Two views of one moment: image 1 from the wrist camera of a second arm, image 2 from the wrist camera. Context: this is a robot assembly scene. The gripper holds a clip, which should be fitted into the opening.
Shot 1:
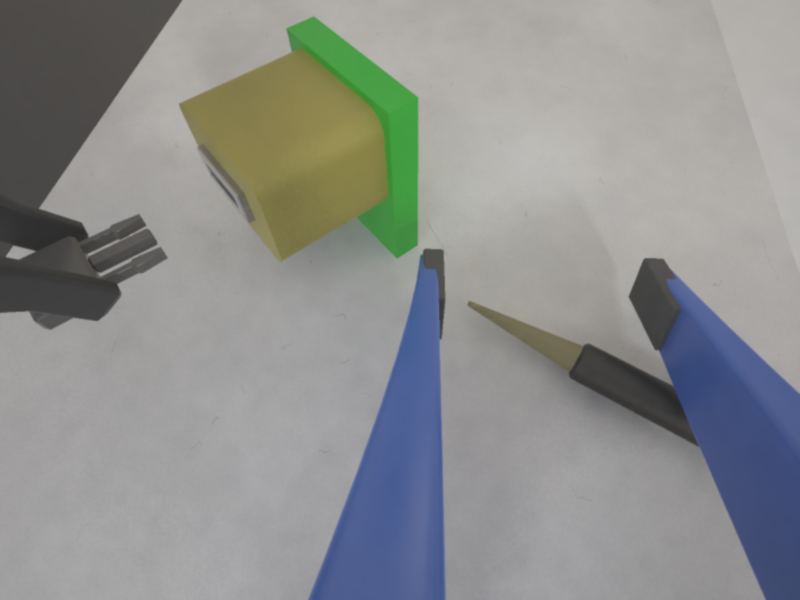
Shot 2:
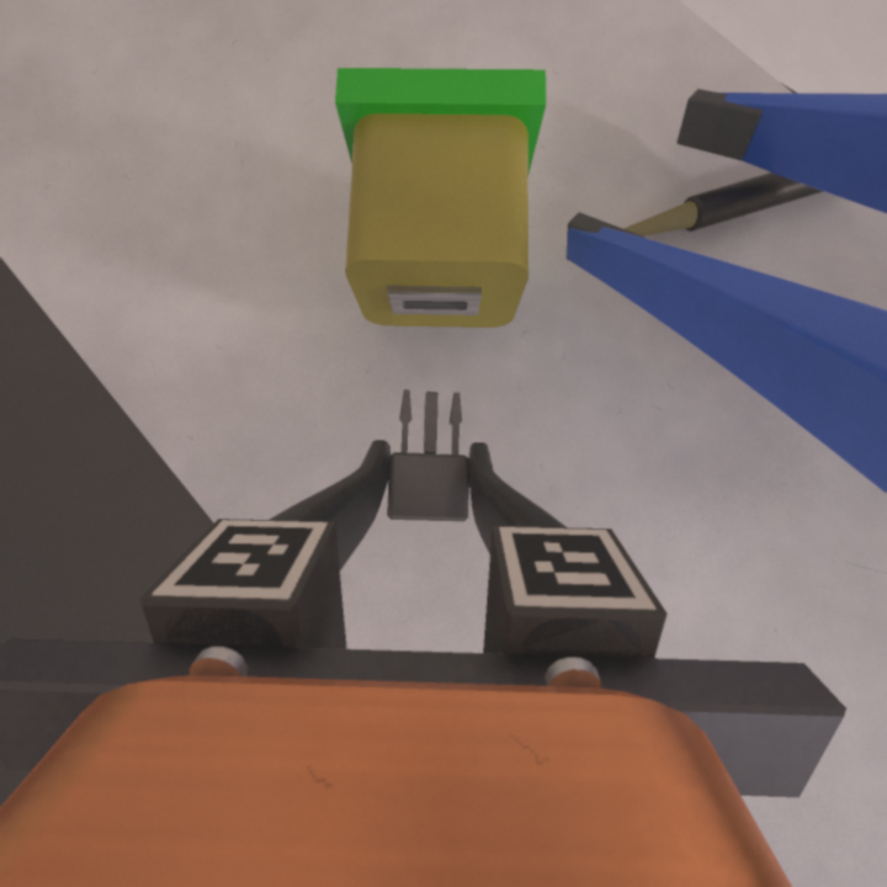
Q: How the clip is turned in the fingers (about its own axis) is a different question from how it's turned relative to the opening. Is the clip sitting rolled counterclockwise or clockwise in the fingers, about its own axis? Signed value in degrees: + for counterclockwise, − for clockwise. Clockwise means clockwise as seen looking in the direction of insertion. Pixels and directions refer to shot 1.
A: -6
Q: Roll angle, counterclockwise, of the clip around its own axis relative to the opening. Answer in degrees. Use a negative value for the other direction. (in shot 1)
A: -6
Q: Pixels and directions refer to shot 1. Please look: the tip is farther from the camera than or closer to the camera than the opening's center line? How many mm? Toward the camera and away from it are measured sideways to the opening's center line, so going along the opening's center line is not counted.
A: 4 mm farther
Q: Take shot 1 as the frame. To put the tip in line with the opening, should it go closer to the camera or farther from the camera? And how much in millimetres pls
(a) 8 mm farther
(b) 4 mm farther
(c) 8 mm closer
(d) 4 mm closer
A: d
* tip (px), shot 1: (153, 235)
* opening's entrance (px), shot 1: (222, 185)
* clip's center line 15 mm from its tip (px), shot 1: (101, 261)
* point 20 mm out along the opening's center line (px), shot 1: (157, 219)
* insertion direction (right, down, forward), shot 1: [0.79, -0.54, 0.30]
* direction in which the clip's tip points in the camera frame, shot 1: [0.79, -0.51, 0.34]
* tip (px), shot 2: (431, 393)
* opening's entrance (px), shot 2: (434, 305)
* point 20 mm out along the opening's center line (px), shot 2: (432, 376)
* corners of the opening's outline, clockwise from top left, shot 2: (401, 300), (468, 301), (467, 310), (403, 309)
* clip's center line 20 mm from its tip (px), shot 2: (429, 465)
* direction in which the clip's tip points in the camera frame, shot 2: [0.03, -0.98, 0.19]
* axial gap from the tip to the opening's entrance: 23 mm
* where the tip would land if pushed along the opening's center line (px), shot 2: (433, 313)
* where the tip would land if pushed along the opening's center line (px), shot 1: (227, 196)
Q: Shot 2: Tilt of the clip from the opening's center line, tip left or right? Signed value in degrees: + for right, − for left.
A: 0
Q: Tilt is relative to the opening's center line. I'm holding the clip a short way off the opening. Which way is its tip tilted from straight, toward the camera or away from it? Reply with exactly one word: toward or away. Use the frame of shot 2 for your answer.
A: away
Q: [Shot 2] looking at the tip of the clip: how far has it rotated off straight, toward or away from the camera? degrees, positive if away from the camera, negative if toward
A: +3°
